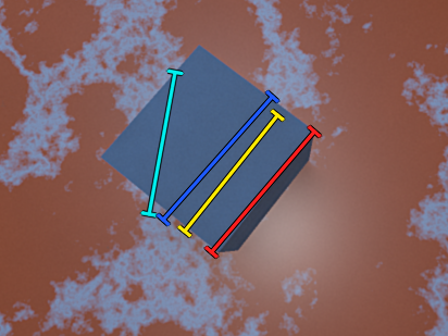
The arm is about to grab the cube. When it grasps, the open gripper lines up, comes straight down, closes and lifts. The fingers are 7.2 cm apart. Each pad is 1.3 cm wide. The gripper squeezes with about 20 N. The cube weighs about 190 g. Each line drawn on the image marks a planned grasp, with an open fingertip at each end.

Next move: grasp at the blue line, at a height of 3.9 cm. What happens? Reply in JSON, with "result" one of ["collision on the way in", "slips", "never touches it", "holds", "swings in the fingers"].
{"result": "holds"}
